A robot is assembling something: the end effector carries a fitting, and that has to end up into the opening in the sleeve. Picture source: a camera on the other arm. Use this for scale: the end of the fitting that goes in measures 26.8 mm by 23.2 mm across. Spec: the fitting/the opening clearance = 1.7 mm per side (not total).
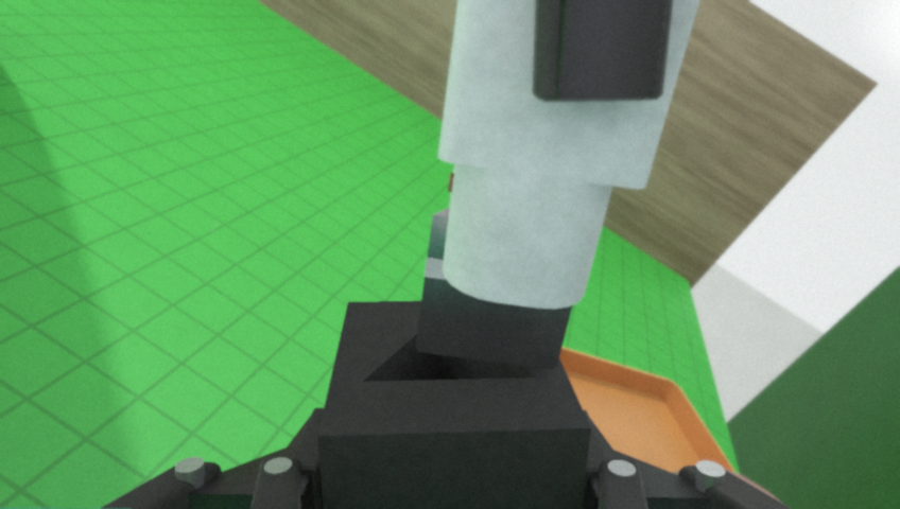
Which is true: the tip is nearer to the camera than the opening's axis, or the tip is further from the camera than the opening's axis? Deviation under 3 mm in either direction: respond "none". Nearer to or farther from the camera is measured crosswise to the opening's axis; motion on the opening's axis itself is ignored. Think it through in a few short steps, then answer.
Tip at [484, 339], opening at [447, 353]
Gap along the axis ≈ 3.0 mm
Pushed straight in, it lands at [484, 352]
Its miss has a component of 2.2 px further from the camera
Scale that way ≈ 2.55 px/mm
Offset = 2.2 / 2.55 = 0.9 mm
So: none
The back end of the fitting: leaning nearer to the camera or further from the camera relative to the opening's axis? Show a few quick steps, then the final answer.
Tip at [484, 339]
30 mm back along its center line: [511, 199]
If it were straight, that would be at [490, 193]
The difference has a component of 3.4 px nearer to the camera
At about 1.49 px/mm, that's 3.4 / 1.49 = 2.3 mm
Its back end leans asin(2.3 / 30) = 4° that way, so its tip points further from the camera
So: nearer
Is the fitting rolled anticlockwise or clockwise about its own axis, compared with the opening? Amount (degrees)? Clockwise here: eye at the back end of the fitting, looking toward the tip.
5° clockwise
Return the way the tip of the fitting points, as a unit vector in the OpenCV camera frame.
[-0.13, 0.89, 0.43]
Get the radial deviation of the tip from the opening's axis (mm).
7.4
